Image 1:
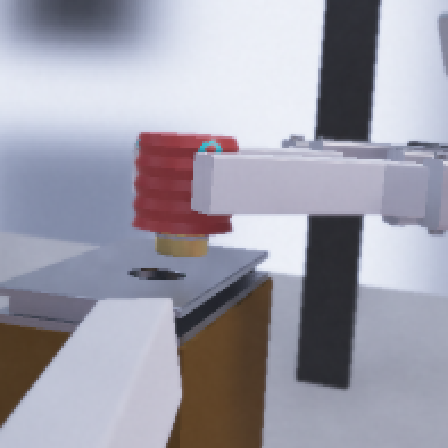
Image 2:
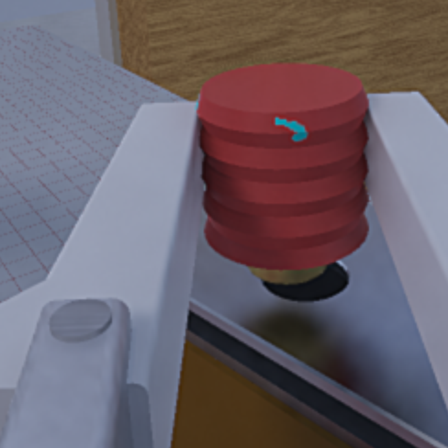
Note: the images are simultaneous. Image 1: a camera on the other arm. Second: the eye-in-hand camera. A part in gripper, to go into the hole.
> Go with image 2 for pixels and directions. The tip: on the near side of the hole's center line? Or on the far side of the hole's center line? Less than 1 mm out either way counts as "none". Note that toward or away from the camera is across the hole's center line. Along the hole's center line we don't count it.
Near side

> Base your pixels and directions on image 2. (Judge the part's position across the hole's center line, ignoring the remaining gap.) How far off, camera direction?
5.0 mm too close to the camera.

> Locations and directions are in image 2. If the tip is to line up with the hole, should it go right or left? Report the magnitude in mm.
Right, 2.8 mm
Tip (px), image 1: (181, 252)
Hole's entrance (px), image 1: (156, 274)
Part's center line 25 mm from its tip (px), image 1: (187, 150)
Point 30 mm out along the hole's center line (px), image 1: (163, 152)
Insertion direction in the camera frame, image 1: [-0.08, 0.99, 0.15]
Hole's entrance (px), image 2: (305, 275)
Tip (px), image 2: (287, 261)
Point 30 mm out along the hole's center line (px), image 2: (300, 103)
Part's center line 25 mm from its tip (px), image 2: (282, 110)
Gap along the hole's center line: 5.7 mm
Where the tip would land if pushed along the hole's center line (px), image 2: (288, 293)
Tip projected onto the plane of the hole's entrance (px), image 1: (179, 275)

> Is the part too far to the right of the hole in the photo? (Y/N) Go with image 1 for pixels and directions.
Y

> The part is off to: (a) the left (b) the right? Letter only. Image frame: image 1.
b
